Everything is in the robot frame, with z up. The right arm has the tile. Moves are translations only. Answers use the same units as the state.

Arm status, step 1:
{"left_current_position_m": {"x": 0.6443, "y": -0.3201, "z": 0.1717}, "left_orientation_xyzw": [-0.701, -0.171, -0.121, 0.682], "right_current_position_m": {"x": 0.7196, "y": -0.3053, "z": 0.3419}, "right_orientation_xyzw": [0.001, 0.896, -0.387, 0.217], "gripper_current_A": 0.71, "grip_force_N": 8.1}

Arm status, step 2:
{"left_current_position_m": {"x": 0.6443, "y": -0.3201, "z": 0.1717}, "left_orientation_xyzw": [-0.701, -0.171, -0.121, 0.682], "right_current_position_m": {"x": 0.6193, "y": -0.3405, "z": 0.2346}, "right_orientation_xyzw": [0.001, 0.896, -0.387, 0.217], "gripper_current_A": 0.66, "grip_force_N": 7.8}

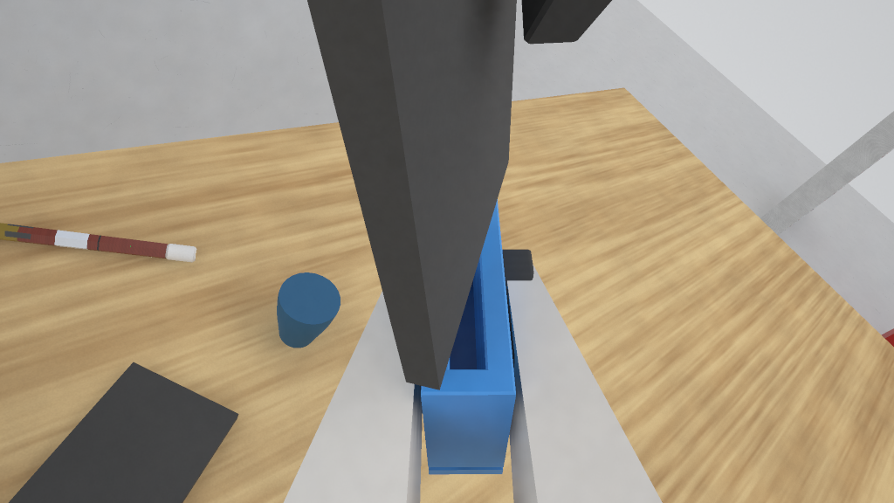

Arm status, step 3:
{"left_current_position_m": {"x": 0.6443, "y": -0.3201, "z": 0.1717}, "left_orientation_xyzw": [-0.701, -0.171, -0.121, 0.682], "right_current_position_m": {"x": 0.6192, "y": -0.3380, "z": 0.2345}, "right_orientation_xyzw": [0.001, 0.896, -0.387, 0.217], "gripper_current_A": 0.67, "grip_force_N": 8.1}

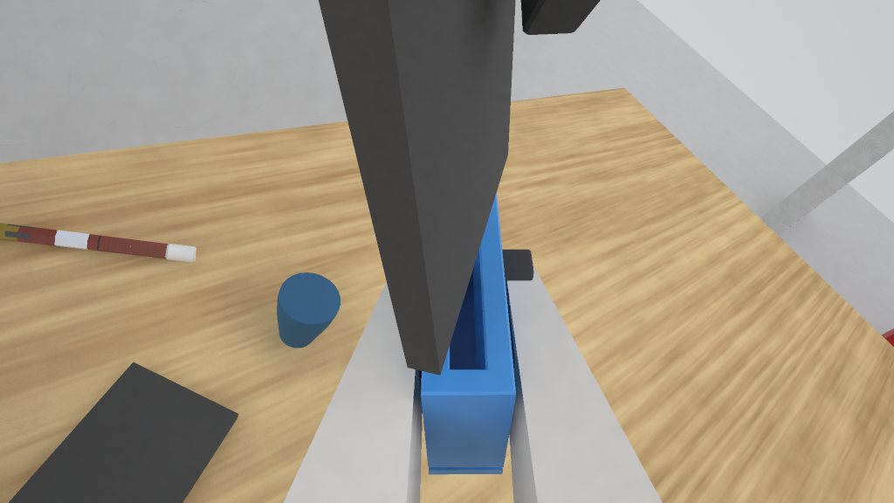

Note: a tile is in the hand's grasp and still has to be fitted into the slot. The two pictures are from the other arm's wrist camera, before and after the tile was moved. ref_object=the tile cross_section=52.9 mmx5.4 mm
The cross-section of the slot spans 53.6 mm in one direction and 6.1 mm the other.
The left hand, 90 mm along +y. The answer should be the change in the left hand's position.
{"x": 0.0000, "y": 0.0900, "z": 0.0000}
